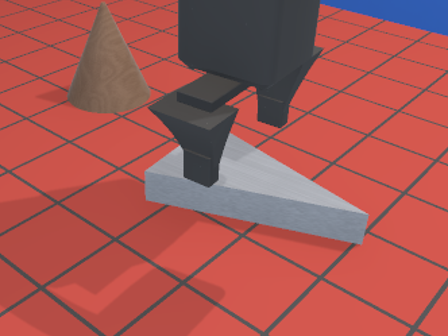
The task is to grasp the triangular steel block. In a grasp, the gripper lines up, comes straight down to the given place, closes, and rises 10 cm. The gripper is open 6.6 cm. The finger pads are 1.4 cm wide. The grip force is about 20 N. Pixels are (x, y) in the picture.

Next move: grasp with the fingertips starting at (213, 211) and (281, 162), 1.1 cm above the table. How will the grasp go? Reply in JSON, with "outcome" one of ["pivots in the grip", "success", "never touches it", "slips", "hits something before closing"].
{"outcome": "success"}
